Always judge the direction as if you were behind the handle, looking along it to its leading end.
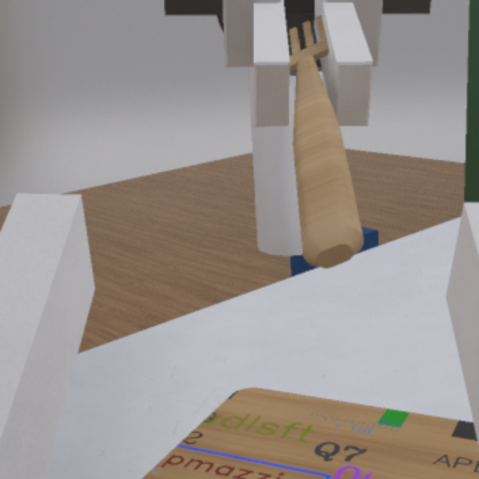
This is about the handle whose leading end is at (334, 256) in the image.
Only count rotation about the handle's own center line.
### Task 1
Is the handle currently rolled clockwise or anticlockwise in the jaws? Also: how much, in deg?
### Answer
Clockwise, 25 deg

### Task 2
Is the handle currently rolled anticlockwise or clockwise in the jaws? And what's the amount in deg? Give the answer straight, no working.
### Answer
Clockwise, 25 deg
